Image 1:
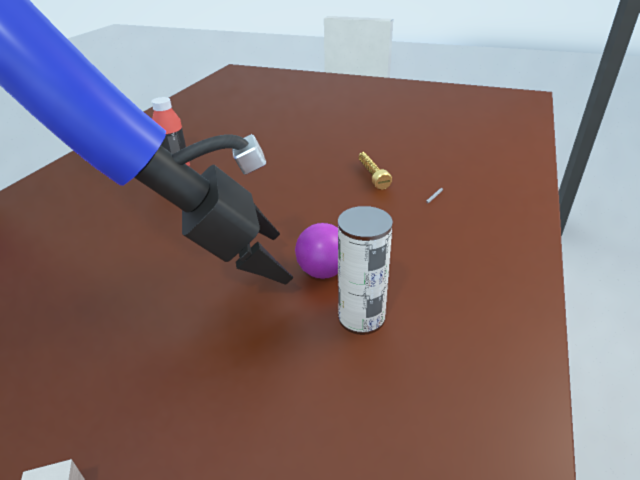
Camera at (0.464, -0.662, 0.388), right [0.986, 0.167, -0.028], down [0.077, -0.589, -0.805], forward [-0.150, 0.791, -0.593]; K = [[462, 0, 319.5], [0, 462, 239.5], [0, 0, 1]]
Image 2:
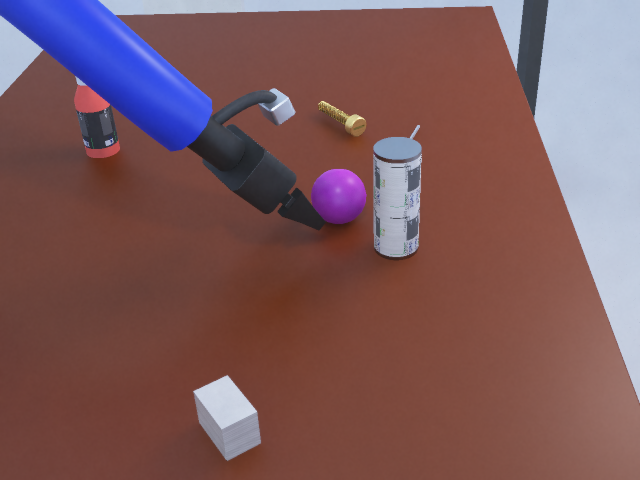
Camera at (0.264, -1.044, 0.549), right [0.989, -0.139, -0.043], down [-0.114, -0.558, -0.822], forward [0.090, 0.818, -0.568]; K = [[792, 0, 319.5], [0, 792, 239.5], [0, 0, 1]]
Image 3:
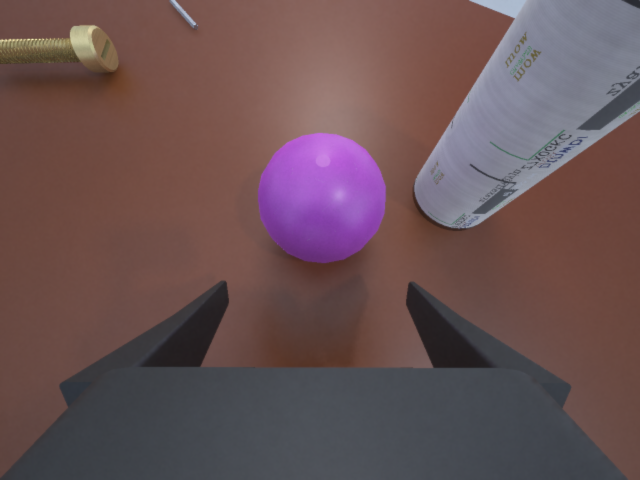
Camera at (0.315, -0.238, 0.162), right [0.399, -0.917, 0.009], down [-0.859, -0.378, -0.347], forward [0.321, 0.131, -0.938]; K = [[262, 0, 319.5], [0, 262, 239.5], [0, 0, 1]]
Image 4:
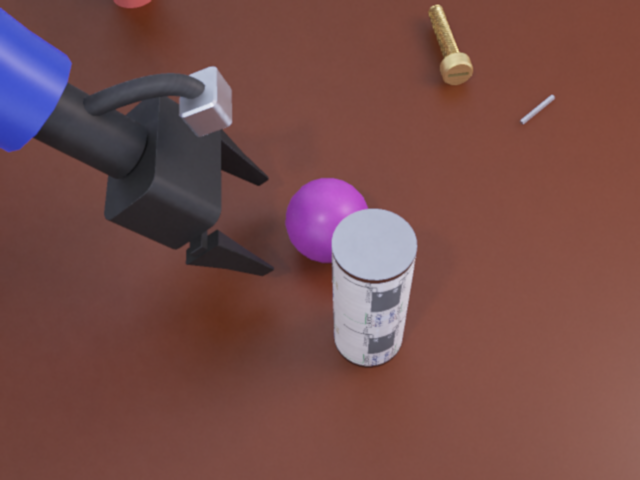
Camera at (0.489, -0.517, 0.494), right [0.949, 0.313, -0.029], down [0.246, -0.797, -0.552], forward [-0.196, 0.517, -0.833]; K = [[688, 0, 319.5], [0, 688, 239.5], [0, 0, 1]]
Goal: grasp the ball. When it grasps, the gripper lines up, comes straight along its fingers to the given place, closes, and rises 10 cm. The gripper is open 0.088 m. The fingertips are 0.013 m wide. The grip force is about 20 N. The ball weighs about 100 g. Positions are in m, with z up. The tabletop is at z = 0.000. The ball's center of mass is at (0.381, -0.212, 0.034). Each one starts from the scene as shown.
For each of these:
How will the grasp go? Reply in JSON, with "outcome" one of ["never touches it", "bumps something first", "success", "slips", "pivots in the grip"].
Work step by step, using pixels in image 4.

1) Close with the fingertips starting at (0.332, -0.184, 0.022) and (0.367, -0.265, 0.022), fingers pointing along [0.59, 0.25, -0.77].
Open fingertips: (283, 189) and (290, 277)
Their height above the table: 0.022 m
Way in: clear.
The fingers overlap it by 0.007 m from their tips.
They meet a corner or a slope.
That's too steep for friction to hold.
Answer: {"outcome": "slips"}

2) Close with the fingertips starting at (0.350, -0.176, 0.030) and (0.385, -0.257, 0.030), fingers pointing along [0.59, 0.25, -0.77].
Open fingertips: (305, 181) and (314, 269)
Their height above the table: 0.030 m
Way in: clear.
The fingers overlap it by 0.027 m from their tips.
Width at the pads: 0.064 m
Once gripped, the pads press on it about 20° from head-on.
Weight: about 100 g
Center of mass: (327, 220)
The pads can hold that.
Answer: {"outcome": "success"}

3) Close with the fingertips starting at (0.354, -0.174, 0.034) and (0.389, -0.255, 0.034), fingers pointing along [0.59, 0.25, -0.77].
Open fingertips: (310, 178) and (319, 265)
Their height above the table: 0.034 m
Way in: clear.
The fingers overlap it by 0.028 m from their tips.
Width at the pads: 0.066 m
Once gripped, the pads press on it about 15° from head-on.
Weight: about 100 g
Center of mass: (327, 220)
The pads can hold that.
Answer: {"outcome": "success"}
